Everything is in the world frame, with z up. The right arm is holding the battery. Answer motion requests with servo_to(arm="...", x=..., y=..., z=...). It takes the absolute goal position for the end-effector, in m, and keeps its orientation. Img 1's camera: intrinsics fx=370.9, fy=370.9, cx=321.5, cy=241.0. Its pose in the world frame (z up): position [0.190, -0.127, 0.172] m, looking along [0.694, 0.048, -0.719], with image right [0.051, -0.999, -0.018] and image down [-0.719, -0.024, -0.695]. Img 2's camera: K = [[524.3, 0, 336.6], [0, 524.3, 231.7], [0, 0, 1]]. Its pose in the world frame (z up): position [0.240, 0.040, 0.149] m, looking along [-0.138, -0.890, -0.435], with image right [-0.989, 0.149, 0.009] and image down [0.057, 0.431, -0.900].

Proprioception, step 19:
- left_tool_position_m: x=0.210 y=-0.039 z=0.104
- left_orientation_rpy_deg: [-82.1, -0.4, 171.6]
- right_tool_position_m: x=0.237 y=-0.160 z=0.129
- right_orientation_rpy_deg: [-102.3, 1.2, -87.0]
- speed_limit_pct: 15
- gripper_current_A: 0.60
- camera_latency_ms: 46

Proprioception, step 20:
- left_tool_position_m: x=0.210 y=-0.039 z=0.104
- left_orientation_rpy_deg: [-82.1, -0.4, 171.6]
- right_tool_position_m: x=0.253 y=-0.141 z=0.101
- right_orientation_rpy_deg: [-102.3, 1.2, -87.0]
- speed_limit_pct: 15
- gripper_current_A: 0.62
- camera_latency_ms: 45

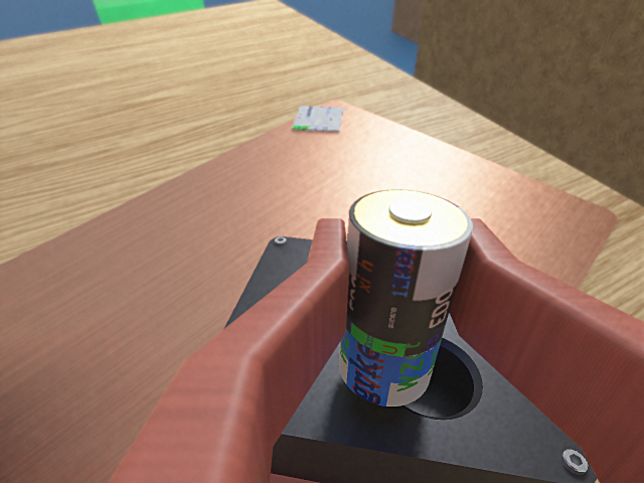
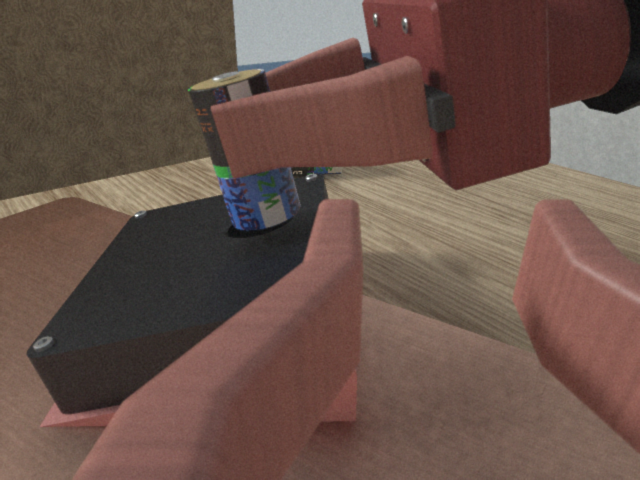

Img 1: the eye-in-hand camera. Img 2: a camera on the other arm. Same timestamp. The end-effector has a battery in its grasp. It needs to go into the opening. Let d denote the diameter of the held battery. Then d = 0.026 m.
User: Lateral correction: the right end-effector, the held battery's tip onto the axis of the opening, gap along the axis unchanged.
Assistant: servo_to(arm="right", x=0.257, y=-0.156, z=0.100)
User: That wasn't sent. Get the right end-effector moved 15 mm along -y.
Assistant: servo_to(arm="right", x=0.253, y=-0.156, z=0.101)
